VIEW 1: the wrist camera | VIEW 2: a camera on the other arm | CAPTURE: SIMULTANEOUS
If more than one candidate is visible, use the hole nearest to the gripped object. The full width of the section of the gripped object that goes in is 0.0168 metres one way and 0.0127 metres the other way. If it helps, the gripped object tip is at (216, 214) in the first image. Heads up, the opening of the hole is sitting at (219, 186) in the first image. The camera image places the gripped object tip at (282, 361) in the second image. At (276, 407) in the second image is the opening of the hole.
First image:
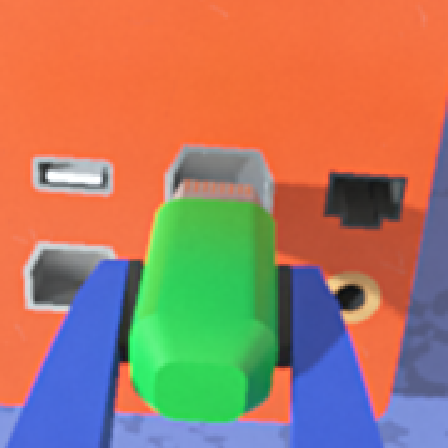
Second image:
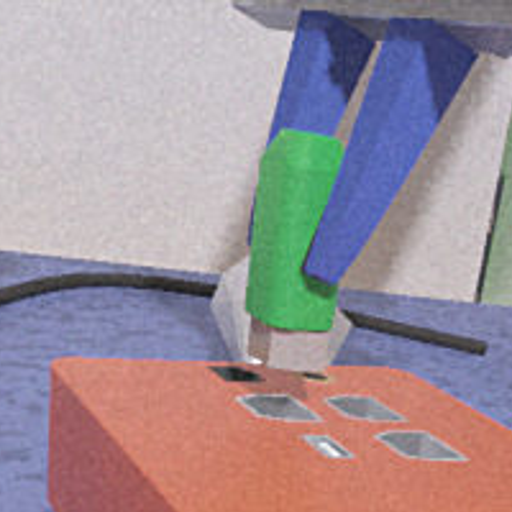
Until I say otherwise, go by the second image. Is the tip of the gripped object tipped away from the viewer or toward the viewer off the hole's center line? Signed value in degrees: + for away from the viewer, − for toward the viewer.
0
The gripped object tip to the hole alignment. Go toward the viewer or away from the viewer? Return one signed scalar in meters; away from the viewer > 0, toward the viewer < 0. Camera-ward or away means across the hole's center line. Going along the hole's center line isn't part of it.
0.000
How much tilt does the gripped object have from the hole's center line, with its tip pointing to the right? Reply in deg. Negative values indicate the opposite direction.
0
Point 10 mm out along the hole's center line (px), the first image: (217, 212)
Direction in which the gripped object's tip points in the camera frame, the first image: [0.01, -0.52, 0.86]
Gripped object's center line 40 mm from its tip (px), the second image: (306, 172)
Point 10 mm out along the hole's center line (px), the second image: (282, 364)
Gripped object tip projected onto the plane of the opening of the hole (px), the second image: (277, 407)
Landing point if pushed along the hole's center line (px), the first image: (219, 186)
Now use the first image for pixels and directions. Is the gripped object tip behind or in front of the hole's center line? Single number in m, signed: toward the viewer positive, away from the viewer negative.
0.000
